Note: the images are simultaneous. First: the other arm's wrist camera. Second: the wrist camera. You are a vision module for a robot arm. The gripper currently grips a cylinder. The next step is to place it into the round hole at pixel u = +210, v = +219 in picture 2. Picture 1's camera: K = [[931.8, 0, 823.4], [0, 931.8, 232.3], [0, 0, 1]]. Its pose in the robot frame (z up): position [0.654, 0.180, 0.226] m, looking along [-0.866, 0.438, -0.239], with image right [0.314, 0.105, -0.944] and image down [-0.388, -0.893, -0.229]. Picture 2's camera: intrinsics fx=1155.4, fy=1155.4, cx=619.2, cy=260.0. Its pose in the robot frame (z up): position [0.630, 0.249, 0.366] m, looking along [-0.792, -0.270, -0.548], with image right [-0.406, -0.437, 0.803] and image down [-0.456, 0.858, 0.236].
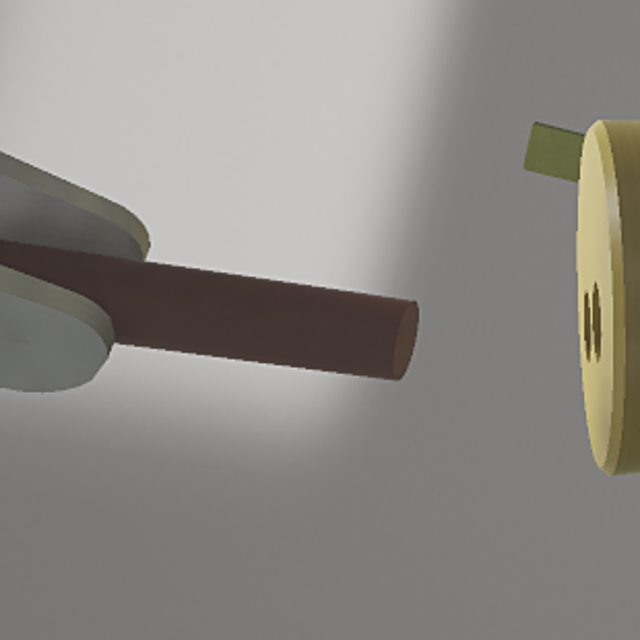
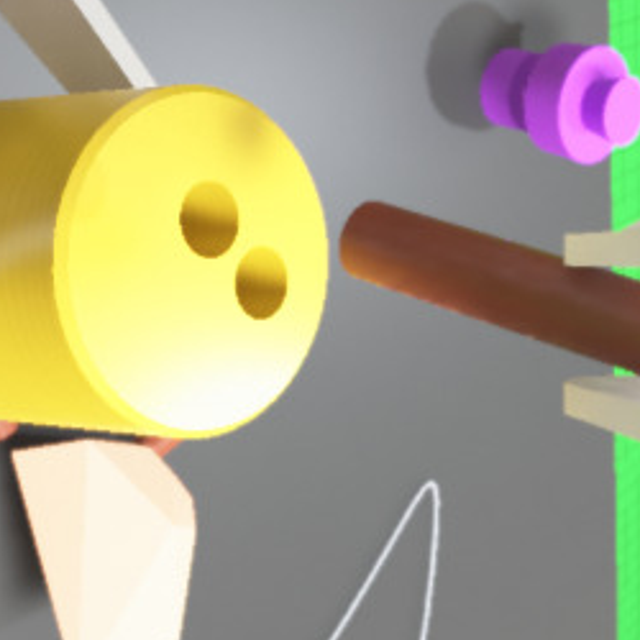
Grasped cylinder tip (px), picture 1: (406, 340)
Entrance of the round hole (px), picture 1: (596, 322)
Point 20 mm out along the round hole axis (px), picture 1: (447, 330)
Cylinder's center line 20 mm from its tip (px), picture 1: (252, 319)
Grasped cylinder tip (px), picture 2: (367, 239)
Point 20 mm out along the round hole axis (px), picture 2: (315, 218)
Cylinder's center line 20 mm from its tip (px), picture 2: (478, 275)
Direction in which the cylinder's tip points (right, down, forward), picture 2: [-0.85, -0.25, 0.47]
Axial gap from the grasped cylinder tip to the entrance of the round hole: 25.5 mm
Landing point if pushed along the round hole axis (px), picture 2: (233, 239)
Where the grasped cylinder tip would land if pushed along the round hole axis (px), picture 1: (593, 330)
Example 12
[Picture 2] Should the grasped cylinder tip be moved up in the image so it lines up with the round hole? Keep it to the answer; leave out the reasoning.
Yes
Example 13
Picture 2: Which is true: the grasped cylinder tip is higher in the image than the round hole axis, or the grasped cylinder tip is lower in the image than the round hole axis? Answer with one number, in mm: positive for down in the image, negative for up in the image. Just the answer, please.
3.0
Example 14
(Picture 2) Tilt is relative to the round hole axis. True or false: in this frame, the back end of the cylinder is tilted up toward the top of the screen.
False
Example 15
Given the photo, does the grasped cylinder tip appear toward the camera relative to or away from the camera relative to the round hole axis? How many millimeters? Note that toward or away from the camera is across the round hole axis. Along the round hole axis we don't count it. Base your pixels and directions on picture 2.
Away, 4.5 mm
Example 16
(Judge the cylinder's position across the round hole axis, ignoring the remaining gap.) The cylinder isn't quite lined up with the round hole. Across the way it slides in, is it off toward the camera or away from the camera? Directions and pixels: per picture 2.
away
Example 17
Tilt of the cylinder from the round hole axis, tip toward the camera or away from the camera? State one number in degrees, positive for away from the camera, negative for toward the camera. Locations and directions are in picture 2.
3
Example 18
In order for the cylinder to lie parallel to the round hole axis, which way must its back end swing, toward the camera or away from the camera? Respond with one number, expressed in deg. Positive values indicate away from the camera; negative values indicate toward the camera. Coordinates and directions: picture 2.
3
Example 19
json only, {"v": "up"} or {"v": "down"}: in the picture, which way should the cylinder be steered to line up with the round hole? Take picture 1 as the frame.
{"v": "up"}
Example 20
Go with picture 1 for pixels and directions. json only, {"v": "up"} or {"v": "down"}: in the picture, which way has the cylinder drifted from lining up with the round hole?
{"v": "down"}
